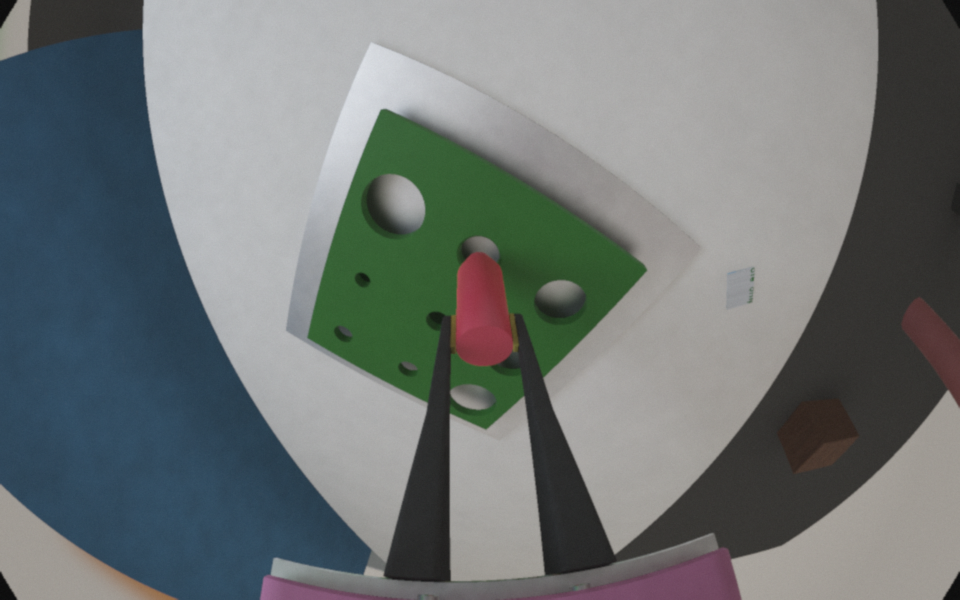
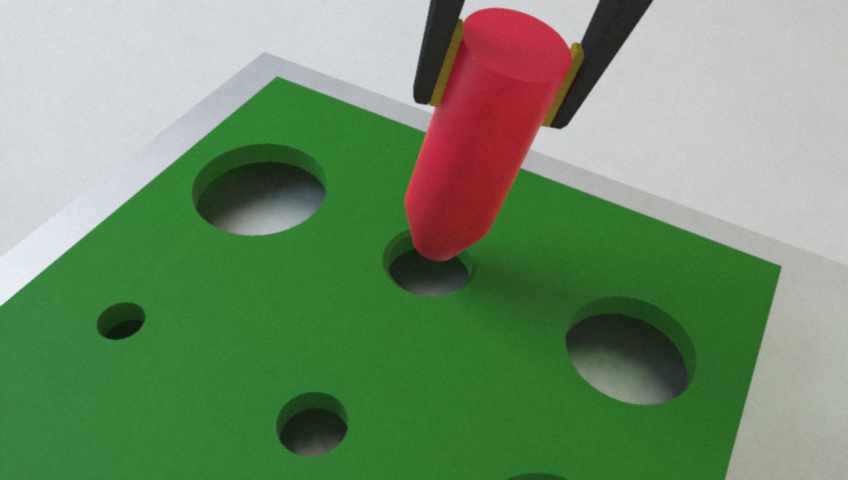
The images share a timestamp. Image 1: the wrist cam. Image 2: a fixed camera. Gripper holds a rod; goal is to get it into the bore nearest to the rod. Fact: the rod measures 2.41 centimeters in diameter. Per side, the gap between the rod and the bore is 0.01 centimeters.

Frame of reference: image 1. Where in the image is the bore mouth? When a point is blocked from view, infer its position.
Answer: [478, 256]
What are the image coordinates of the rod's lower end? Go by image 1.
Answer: [478, 261]
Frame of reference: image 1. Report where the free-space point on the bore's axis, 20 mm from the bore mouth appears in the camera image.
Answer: [473, 272]
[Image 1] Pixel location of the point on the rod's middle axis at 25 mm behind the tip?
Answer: [480, 287]
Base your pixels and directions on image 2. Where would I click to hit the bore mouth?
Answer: [430, 260]
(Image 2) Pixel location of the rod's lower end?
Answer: [435, 241]
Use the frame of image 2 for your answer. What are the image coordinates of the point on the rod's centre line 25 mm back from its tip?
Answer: [460, 181]
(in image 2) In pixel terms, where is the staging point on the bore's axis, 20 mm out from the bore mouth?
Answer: [434, 210]
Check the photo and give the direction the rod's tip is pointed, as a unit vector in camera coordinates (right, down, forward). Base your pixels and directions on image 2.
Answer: [-0.23, 0.60, 0.76]
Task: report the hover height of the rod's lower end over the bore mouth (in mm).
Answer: 8 mm
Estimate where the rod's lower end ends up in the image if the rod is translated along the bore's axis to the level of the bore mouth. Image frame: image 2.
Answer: [434, 259]
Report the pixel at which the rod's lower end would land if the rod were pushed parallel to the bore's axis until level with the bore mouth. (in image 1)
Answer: [480, 256]
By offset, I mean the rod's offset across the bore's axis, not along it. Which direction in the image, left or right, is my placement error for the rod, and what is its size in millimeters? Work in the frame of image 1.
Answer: Right, 1 mm
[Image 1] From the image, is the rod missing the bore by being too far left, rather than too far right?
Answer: No
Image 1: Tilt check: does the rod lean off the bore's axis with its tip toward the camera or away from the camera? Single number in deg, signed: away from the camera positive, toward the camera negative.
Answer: -1
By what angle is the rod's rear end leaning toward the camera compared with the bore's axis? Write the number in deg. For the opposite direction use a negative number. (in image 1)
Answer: -1
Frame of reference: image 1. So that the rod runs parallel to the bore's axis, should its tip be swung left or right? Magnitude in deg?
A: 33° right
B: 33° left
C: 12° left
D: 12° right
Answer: D
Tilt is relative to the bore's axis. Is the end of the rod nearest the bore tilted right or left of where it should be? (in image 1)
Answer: left
